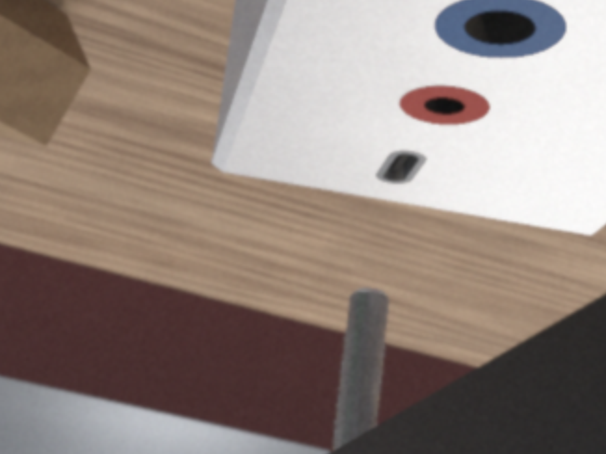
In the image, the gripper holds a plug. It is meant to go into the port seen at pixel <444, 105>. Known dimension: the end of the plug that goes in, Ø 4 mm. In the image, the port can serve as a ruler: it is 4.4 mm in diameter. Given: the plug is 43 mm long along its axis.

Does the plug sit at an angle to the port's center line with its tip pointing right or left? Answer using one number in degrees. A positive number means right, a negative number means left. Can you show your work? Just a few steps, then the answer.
Tip at (370, 291)
10 mm back along its center line: (359, 389)
If it were straight, that would be at (357, 388)
The difference has a component of 2.6 px right
At about 10.06 px/mm, that's 2.6 / 10.06 = 0.3 mm
Its tail end leans asin(0.3 / 10) = 2° that way, so its tip points left
Final answer: -2
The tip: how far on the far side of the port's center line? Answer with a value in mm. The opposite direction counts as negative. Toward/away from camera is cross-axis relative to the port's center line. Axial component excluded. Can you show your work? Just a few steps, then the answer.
Tip at (370, 291), port at (444, 105)
Gap along the axis ≈ 23.0 mm
Pushed straight in, it lands at (400, 72)
Its miss has a component of 29.5 px toward the camera
Scale that way ≈ 4.37 px/mm
Offset = 29.5 / 4.37 = 6.8 mm
Final answer: -6.8
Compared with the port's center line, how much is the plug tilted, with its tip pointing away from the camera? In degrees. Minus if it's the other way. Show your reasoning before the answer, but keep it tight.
Tip at (370, 291)
10 mm back along its center line: (359, 389)
If it were straight, that would be at (357, 388)
The difference has a component of 0.8 px away from the camera
At about 2.43 px/mm, that's 0.8 / 2.43 = 0.3 mm
Its tail end leans asin(0.3 / 10) = 2° that way, so its tip points toward the camera
Final answer: -2
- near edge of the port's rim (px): (446, 96)
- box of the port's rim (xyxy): [423, 96, 465, 114]
